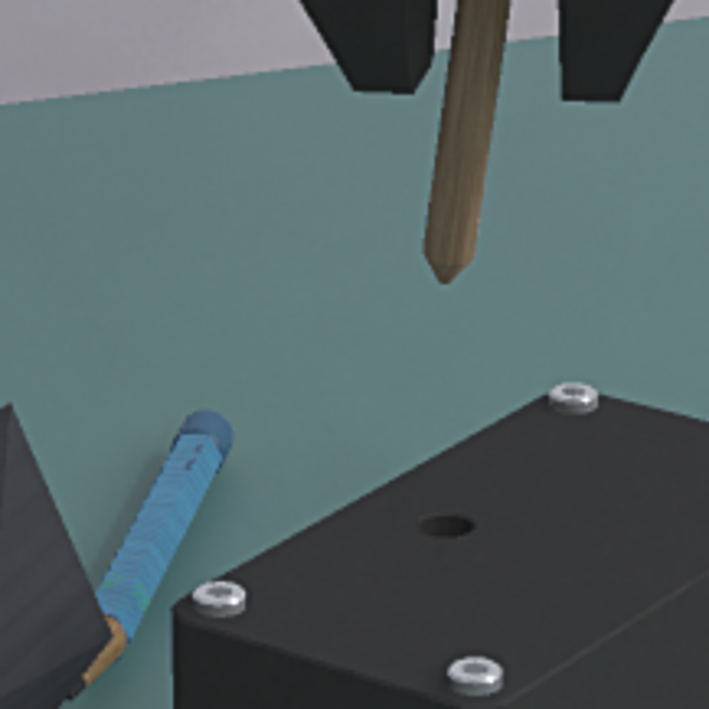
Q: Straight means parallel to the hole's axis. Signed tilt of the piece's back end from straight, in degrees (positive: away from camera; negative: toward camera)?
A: -7°
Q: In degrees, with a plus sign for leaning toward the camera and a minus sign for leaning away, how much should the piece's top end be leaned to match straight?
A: -7°
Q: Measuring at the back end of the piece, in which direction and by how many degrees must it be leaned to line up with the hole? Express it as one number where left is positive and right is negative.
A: +7°
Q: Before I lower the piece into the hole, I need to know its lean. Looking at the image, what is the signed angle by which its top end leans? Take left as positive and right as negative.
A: -7°
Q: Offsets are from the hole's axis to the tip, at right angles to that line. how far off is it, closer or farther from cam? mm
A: farther, 3.0 mm
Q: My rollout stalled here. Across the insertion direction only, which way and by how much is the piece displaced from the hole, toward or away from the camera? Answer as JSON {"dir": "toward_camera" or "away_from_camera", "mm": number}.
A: {"dir": "away_from_camera", "mm": 3.0}
